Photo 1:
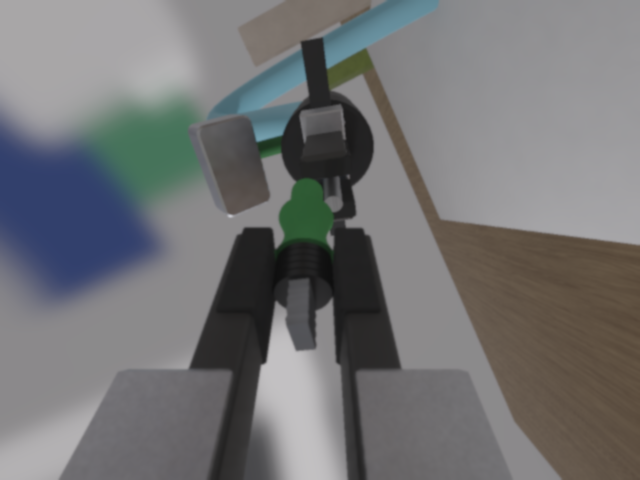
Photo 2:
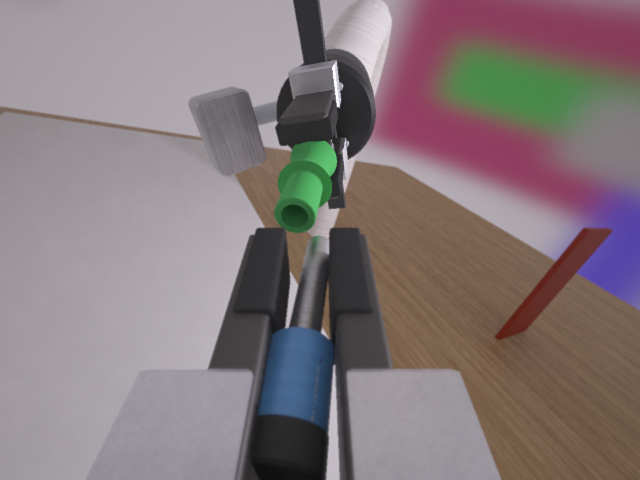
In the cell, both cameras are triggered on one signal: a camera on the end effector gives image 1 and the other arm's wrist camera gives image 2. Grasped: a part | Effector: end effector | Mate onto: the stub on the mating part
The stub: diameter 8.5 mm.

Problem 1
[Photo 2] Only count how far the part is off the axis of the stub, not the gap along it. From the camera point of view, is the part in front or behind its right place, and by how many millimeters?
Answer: In front, 8.6 mm
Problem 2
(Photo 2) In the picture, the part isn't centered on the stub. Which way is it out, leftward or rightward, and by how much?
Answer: Leftward, 10.6 mm
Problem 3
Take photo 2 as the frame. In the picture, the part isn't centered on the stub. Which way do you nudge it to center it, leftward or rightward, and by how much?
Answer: Rightward, 10.6 mm
